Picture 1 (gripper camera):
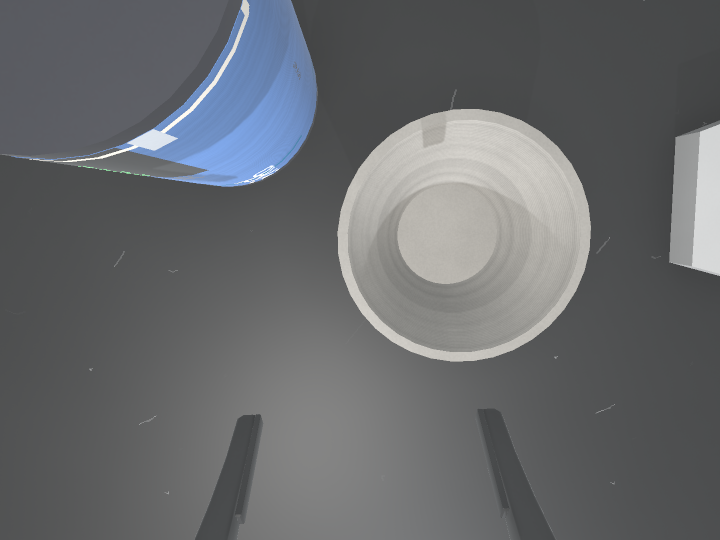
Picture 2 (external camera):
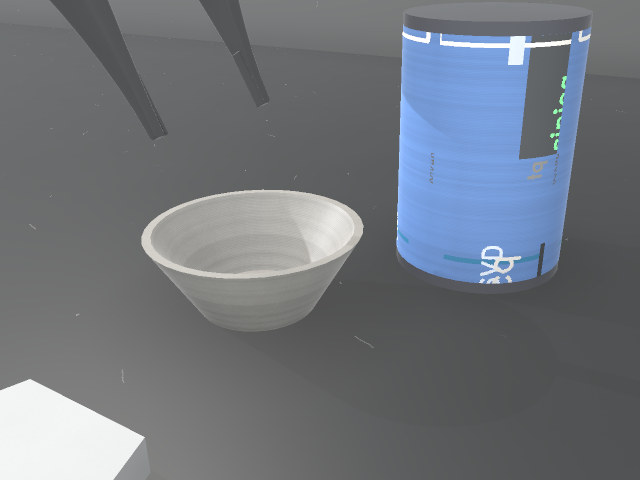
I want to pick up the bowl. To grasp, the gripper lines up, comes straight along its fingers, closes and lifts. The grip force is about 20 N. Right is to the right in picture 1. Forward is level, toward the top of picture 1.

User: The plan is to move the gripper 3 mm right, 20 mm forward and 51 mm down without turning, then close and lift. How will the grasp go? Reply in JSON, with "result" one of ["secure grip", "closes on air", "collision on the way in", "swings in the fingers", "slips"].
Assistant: {"result": "collision on the way in"}

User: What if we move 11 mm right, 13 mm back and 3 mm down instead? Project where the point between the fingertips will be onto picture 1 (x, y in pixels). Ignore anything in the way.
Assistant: (404, 452)

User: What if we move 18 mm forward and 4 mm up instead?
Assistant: (369, 360)

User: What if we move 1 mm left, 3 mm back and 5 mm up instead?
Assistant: (365, 434)
